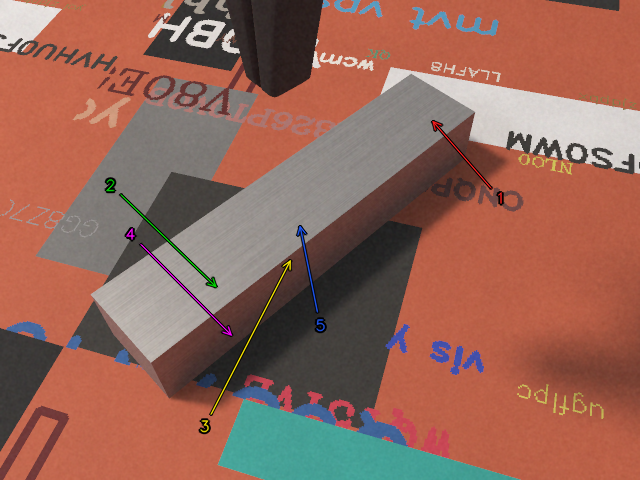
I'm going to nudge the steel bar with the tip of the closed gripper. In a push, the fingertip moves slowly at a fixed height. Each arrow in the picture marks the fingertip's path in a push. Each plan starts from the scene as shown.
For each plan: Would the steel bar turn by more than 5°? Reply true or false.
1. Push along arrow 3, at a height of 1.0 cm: true
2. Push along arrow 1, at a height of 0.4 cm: true
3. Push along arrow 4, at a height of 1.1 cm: true
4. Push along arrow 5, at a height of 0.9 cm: true
